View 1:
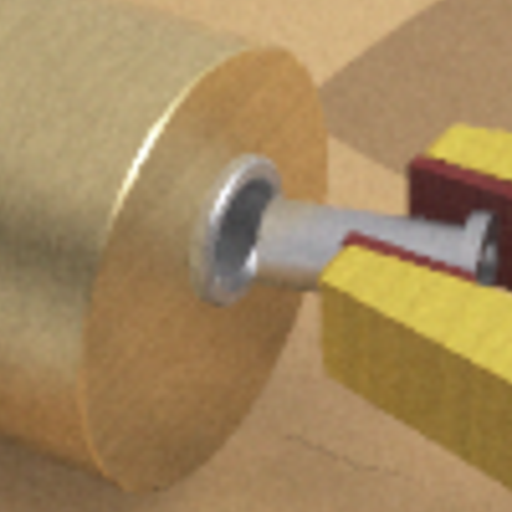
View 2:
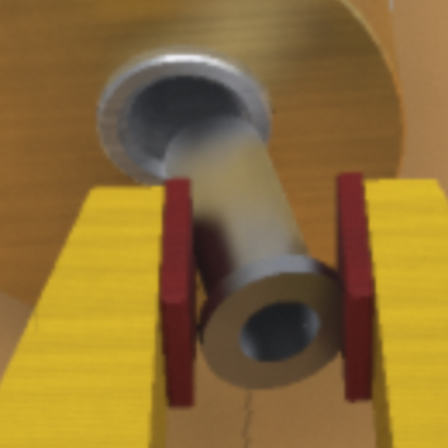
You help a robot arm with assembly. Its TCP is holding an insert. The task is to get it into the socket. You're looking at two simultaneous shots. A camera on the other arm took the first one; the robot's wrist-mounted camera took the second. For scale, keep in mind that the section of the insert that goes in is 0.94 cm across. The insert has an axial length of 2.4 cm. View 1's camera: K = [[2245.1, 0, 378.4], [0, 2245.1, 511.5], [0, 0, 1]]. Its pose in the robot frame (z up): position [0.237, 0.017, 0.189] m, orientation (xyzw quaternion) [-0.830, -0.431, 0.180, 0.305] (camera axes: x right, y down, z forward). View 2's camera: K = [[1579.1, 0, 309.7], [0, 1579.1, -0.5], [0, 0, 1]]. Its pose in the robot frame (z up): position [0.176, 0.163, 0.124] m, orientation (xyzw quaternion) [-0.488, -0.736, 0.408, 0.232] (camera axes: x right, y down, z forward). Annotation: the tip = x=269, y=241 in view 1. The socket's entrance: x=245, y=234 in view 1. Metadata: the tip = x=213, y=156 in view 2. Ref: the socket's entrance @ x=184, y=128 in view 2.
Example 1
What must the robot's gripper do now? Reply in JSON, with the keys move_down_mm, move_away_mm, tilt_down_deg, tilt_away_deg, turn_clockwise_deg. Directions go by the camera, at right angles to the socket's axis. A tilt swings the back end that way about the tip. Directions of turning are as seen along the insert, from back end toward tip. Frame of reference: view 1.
{"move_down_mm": 0.1, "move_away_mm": -3.5, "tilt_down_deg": 10, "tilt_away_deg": -9, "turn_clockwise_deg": 0}
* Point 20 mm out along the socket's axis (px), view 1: x=414, y=292
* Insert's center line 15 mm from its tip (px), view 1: x=406, y=262
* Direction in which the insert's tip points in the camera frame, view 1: [-0.96, -0.17, 0.21]
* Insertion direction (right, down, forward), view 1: [-0.88, -0.34, 0.34]
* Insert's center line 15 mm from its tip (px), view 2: x=253, y=262
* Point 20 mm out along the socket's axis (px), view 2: x=178, y=281
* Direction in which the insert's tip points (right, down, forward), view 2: [-0.27, -0.52, 0.81]
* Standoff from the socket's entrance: 1.2 mm
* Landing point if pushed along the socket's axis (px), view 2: x=214, y=147
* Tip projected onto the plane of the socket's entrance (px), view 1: x=259, y=238
